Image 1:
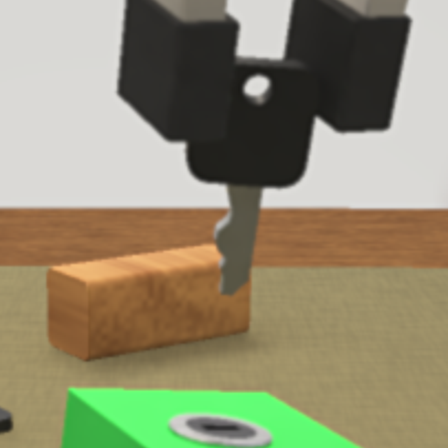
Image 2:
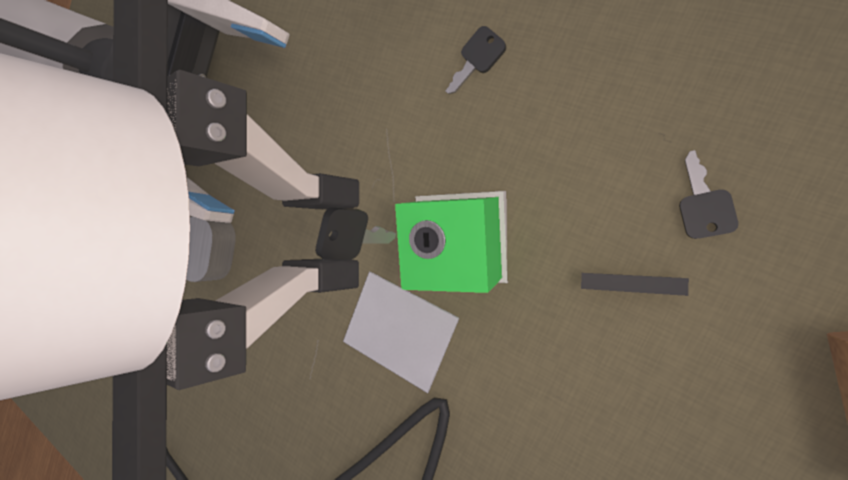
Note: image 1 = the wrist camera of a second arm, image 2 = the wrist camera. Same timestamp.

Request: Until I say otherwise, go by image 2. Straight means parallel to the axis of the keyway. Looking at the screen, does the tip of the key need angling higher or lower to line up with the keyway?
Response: Higher
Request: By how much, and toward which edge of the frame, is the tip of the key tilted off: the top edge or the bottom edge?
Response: 11° toward the bottom edge
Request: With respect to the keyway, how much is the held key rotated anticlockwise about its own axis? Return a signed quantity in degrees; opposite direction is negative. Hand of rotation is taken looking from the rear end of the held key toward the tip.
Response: -20
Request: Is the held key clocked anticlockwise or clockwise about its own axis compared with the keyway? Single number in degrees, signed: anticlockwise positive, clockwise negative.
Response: -20
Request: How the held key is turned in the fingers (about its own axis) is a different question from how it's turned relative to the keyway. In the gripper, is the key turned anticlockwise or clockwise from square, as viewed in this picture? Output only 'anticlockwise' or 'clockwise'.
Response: clockwise
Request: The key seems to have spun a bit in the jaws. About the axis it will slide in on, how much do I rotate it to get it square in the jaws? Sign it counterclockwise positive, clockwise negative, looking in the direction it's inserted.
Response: 20°
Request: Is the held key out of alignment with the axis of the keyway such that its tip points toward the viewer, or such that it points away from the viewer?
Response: Toward
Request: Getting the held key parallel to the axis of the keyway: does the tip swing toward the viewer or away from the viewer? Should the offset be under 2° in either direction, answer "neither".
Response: Away
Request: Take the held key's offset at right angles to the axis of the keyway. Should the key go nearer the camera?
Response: Yes
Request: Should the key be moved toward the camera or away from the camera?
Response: toward the camera
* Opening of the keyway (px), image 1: [221, 428]
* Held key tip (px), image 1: [226, 292]
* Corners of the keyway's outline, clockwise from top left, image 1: [199, 425], [234, 425], [242, 430], [206, 430]
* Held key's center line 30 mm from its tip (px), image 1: [253, 110]
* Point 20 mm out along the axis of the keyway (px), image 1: [239, 312]
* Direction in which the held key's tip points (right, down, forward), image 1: [-0.09, 0.81, 0.58]
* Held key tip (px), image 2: [393, 234]
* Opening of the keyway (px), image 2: [426, 240]
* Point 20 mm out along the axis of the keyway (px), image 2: [408, 246]
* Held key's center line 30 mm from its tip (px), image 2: [338, 233]
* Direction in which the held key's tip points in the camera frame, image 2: [0.59, 0.00, 0.81]
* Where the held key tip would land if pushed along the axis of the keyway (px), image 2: [417, 228]
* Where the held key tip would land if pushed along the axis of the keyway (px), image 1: [203, 435]
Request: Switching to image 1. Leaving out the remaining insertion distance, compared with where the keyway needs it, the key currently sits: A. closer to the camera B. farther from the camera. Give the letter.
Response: A
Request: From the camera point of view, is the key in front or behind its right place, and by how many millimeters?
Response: In front, 6 mm
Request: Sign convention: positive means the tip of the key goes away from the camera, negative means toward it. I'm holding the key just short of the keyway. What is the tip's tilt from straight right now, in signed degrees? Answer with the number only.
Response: 16
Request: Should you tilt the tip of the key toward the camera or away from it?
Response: toward
